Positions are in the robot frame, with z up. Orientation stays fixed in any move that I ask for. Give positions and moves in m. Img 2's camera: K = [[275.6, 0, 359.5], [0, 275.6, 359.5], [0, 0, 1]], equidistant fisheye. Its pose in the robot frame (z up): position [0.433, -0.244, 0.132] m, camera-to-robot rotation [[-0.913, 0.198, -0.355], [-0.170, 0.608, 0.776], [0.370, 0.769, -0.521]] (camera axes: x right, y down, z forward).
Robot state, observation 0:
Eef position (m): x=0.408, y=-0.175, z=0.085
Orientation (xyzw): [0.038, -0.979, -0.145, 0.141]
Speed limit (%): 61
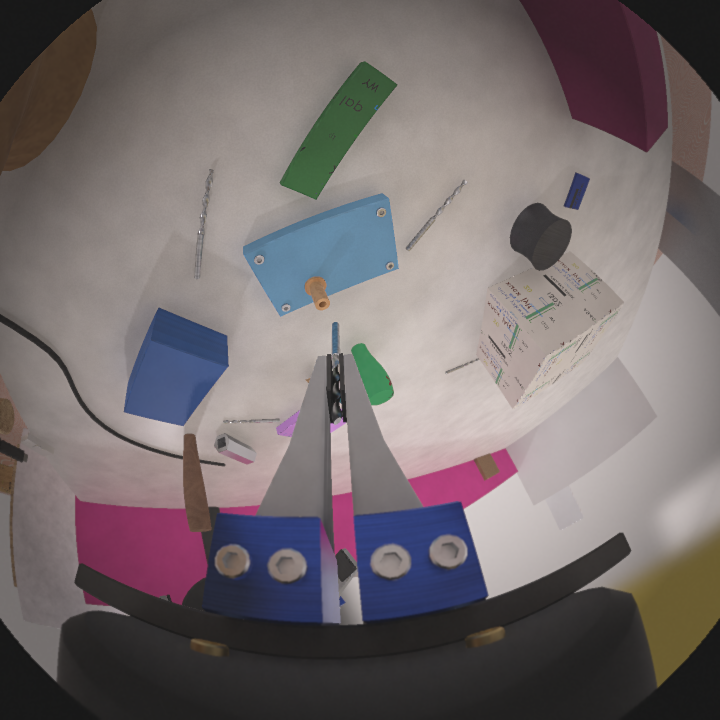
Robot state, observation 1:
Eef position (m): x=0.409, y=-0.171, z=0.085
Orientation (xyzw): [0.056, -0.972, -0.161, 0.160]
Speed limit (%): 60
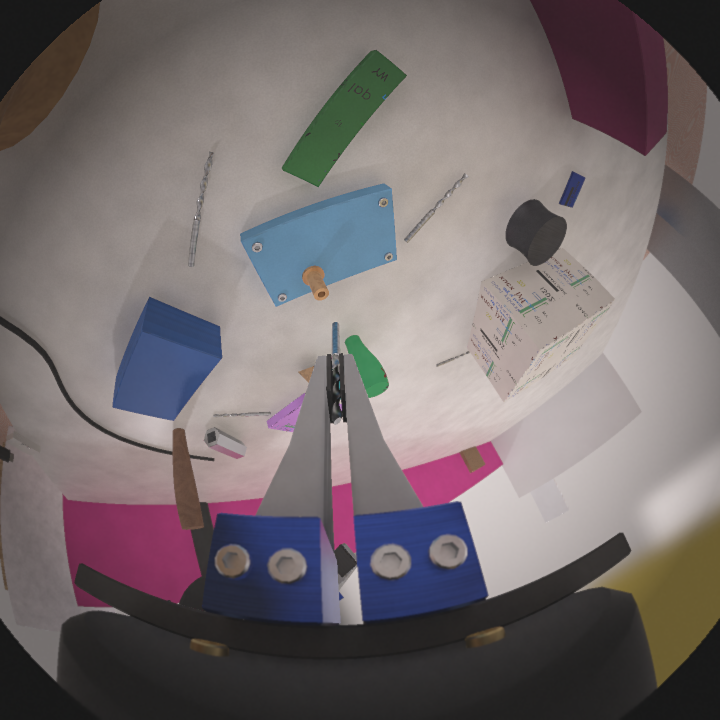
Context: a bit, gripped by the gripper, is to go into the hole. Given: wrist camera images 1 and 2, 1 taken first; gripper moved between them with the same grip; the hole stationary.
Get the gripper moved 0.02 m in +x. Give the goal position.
x=0.429, y=-0.171, z=0.085

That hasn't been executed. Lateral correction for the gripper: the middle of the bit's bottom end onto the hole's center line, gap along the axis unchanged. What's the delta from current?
x=0.000, y=-0.001, z=0.000

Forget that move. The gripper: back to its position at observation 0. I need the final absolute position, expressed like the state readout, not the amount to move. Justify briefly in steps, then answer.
Now at x=0.409, y=-0.171, z=0.085
Move by x=-0.001, y=-0.004, z=0.000
x: 0.409 - 0.001 = 0.408
y: -0.171 - 0.004 = -0.175
z: 0.085 + 0.000 = 0.085
Answer: x=0.408, y=-0.175, z=0.085
